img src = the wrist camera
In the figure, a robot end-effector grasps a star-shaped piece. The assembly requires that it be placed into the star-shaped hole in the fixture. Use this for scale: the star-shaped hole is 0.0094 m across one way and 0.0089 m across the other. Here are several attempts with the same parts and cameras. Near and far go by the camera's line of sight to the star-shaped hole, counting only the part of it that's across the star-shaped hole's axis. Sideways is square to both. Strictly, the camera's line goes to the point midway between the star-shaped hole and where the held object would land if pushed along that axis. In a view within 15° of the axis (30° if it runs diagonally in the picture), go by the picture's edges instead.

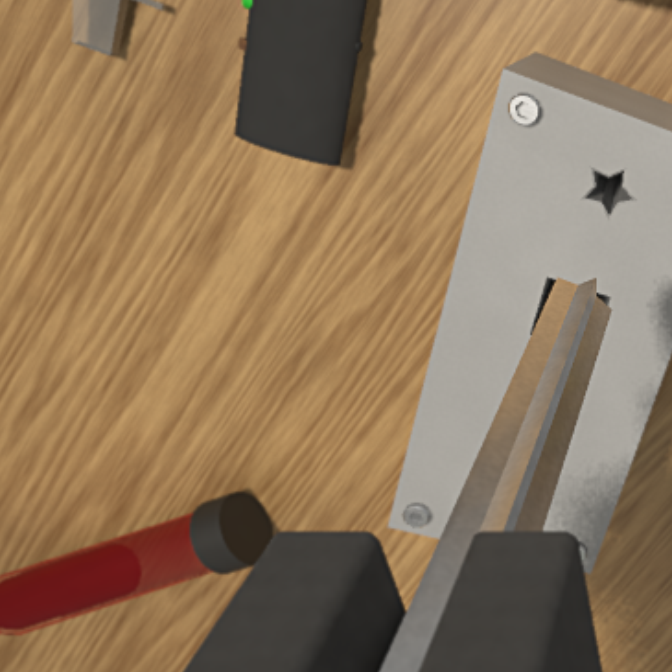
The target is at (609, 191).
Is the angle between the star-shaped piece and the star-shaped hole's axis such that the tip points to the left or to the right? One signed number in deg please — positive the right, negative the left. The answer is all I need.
+6.6
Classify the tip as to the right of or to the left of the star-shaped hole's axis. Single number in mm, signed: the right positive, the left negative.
-1
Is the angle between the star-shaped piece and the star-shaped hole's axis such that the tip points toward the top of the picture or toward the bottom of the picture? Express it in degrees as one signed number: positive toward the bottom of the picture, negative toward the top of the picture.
-9.6

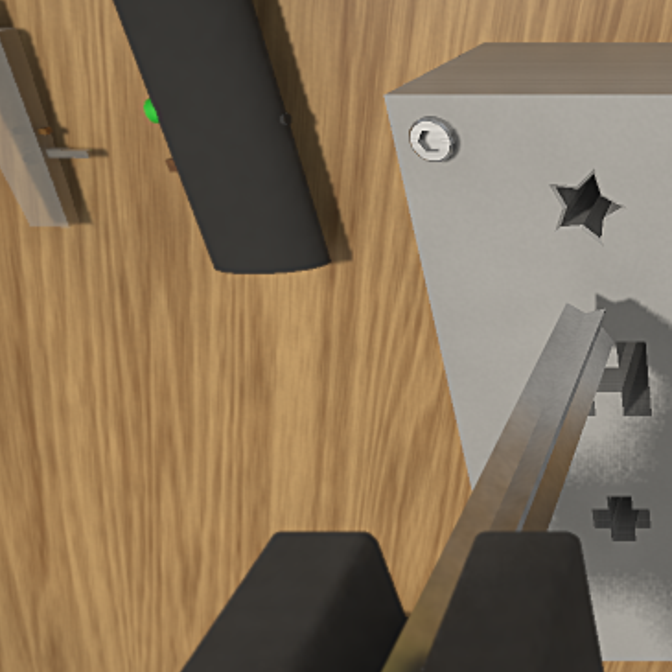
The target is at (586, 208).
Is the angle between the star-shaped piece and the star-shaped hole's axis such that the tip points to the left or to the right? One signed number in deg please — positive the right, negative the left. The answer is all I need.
0.0
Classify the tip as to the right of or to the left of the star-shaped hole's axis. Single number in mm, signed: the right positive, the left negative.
+7
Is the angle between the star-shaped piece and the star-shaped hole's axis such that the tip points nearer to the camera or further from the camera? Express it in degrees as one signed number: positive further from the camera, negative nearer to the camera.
0.0

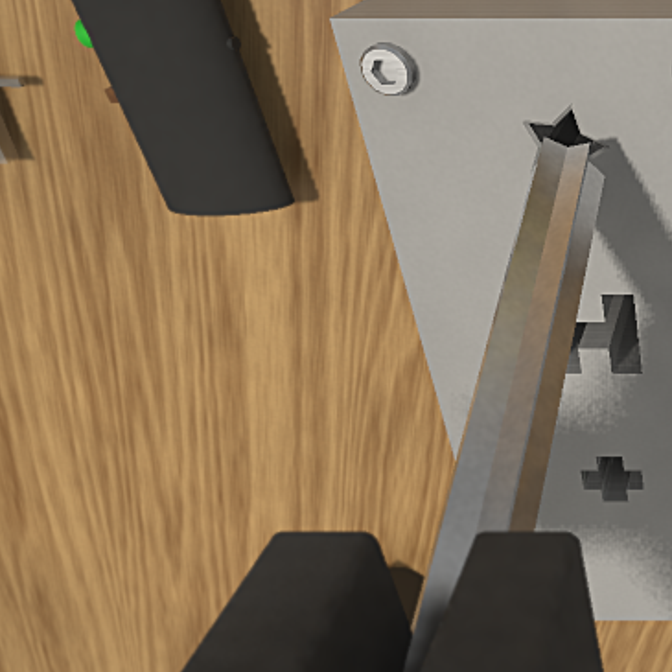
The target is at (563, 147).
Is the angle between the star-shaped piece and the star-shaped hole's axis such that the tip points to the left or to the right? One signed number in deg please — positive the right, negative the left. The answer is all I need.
-10.7
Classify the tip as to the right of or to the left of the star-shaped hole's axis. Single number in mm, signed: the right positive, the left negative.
+1
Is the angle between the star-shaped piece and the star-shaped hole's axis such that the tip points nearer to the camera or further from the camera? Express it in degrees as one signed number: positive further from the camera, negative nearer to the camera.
-19.2

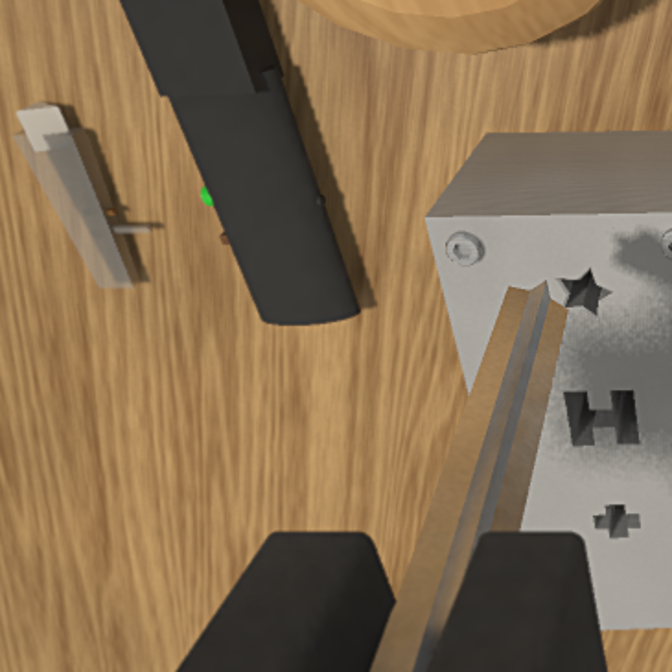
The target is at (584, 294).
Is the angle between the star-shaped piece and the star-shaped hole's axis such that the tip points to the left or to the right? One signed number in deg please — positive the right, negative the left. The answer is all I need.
-2.4
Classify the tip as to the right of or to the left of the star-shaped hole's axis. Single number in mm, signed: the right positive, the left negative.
-6
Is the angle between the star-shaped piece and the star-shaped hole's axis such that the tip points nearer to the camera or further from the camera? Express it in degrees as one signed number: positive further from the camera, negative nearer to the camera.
+1.4

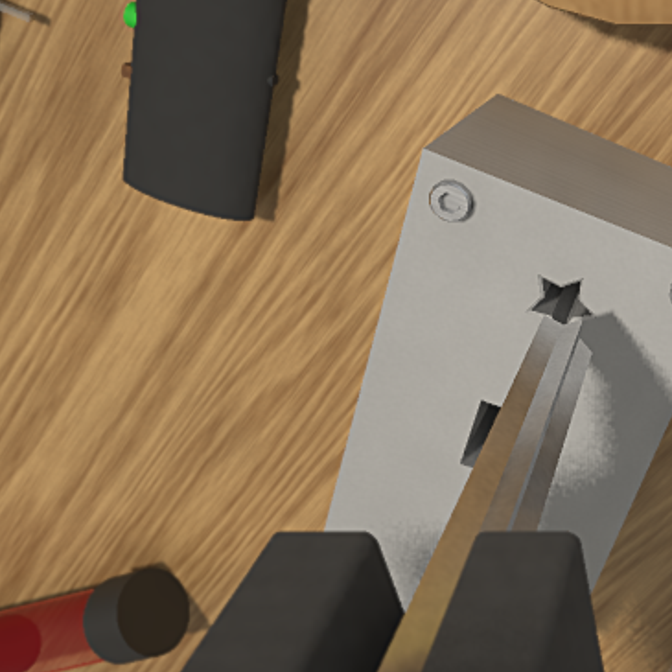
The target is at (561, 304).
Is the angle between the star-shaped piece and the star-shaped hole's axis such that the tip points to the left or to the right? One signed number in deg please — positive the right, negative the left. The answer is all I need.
0.0
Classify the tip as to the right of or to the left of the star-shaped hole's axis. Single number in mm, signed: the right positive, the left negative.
+2
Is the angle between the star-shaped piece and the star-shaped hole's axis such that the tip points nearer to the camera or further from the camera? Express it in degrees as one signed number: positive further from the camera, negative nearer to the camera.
0.0
